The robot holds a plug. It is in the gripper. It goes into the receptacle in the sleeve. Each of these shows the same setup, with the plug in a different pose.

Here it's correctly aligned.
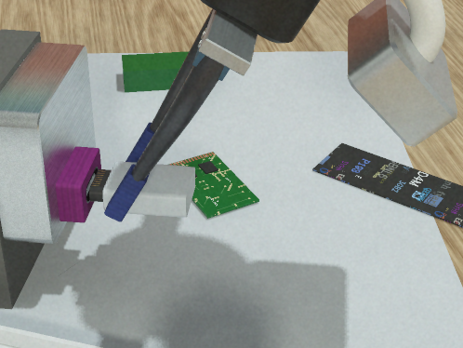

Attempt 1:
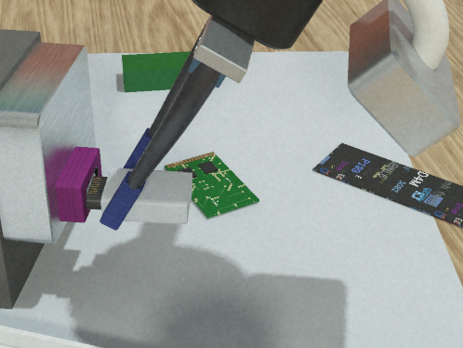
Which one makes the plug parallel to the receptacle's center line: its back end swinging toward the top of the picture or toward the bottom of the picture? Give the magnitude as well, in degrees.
0.8 degrees down
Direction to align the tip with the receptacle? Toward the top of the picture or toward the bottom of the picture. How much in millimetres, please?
3.6 mm up
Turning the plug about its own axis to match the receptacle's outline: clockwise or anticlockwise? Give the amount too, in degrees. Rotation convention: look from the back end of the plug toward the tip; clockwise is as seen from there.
0.0 degrees
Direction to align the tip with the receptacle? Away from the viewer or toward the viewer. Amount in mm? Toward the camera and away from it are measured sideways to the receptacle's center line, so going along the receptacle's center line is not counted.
8.3 mm away
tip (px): [90, 192]
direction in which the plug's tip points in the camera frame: [-1.00, -0.06, -0.05]

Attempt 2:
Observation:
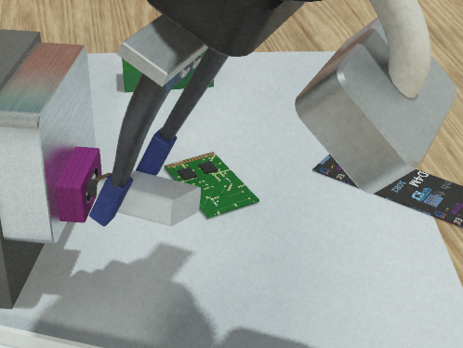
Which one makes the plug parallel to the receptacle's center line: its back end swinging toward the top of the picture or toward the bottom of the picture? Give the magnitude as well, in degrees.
9.0 degrees up
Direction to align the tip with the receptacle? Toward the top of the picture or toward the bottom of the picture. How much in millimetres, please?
0.6 mm down
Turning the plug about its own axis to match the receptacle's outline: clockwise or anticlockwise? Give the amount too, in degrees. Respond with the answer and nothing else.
18.5 degrees anticlockwise
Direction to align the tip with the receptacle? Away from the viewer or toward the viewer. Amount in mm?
8.8 mm away
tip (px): [99, 183]
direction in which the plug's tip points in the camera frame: [-0.92, -0.20, 0.33]

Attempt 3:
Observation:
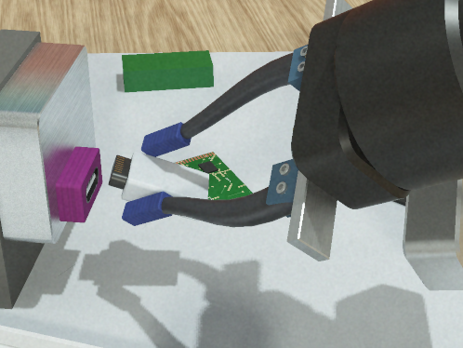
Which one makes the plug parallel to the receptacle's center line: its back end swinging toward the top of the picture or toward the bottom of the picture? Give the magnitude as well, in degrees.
12.7 degrees up
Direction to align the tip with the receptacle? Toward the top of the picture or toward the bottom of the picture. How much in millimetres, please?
7.7 mm down
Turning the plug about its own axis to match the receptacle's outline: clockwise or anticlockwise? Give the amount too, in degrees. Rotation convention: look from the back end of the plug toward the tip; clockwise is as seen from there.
2.1 degrees anticlockwise
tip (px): [112, 169]
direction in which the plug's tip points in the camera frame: [-0.92, -0.30, -0.23]

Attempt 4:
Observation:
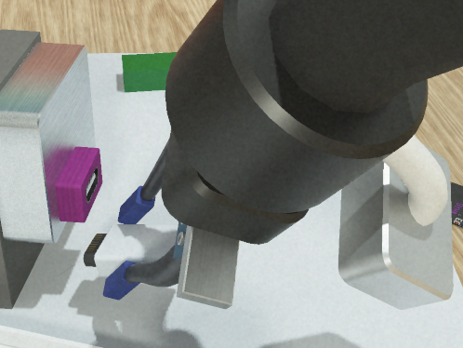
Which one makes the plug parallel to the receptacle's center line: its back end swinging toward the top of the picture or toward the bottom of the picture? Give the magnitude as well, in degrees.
3.7 degrees down
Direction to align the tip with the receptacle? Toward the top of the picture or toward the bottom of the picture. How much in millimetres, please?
30.5 mm up
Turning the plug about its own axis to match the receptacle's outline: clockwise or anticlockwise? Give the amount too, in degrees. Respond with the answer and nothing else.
1.1 degrees anticlockwise
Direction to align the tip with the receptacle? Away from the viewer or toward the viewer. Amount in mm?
4.9 mm toward
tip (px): [91, 249]
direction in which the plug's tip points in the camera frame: [-0.98, 0.02, 0.21]

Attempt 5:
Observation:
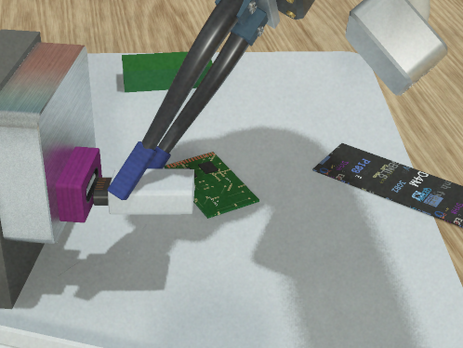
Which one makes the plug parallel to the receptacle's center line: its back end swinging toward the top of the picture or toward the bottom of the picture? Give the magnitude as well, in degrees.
4.3 degrees down
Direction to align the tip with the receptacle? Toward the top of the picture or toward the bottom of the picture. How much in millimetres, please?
3.0 mm up
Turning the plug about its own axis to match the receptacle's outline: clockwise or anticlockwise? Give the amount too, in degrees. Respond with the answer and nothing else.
9.2 degrees anticlockwise
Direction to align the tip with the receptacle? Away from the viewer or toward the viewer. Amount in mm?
2.2 mm toward
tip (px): [96, 191]
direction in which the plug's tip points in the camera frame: [-1.00, 0.00, -0.07]

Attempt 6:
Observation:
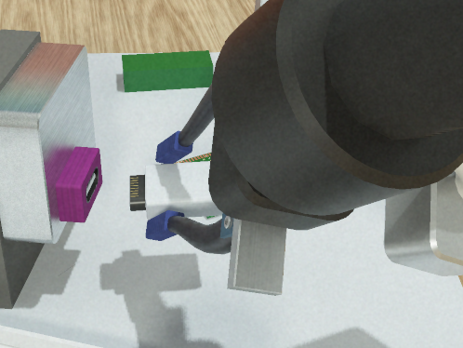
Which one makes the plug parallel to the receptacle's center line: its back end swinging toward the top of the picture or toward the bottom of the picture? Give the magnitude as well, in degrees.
7.8 degrees down
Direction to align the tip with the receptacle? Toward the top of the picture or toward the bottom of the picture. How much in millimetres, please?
2.7 mm up
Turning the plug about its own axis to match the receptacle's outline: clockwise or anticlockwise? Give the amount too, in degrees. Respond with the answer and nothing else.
10.2 degrees clockwise
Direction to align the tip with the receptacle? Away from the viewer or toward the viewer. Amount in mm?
0.1 mm away
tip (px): [130, 193]
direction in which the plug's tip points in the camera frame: [-0.99, 0.05, -0.14]

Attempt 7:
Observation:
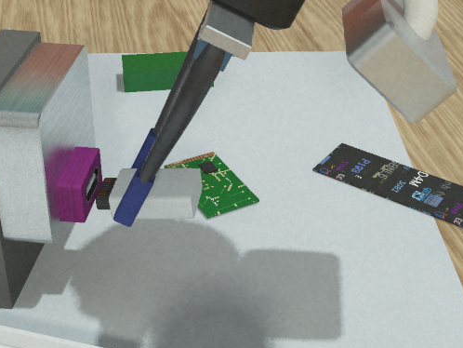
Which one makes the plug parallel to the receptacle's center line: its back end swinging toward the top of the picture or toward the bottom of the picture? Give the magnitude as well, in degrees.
4.3 degrees down
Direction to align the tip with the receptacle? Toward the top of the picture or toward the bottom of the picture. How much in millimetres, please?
3.8 mm up
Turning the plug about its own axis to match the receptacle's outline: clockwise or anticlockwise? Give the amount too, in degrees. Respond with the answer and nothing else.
0.5 degrees anticlockwise
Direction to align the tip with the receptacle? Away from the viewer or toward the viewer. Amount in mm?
2.6 mm toward
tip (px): [101, 193]
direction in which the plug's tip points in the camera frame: [-1.00, 0.01, 0.08]
